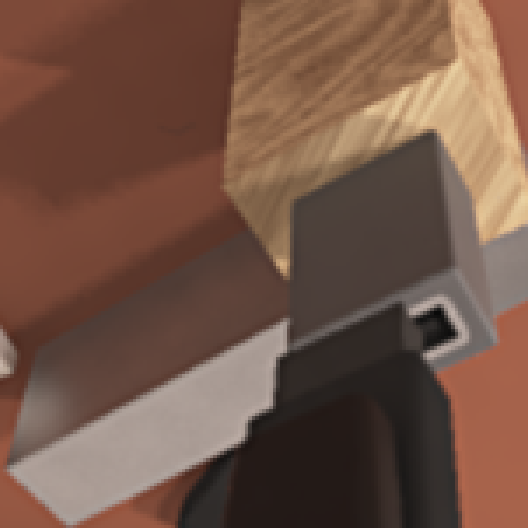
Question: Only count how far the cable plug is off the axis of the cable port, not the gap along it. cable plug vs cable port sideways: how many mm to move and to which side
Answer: 5.1 mm, right
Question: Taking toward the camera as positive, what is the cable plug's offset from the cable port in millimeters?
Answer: 11.8 mm
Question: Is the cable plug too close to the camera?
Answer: Yes.
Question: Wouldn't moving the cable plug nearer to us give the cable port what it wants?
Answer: No
